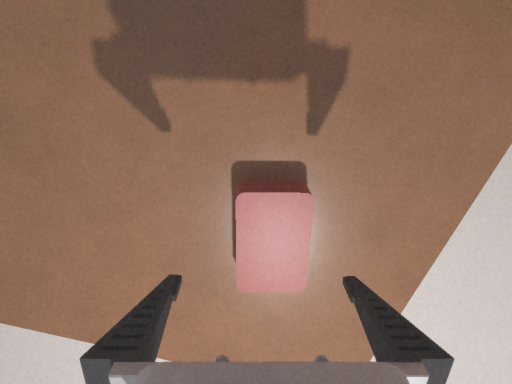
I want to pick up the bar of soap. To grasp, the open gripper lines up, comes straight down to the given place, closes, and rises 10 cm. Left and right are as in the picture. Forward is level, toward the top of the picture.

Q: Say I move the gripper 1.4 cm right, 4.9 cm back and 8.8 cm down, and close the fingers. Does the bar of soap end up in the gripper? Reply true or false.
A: true

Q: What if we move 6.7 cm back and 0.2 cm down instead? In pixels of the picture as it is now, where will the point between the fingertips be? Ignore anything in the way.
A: (261, 363)

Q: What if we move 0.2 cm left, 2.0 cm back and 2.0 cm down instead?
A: (258, 284)

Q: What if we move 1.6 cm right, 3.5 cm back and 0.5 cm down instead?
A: (287, 320)

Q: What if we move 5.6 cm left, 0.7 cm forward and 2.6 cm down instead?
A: (170, 243)
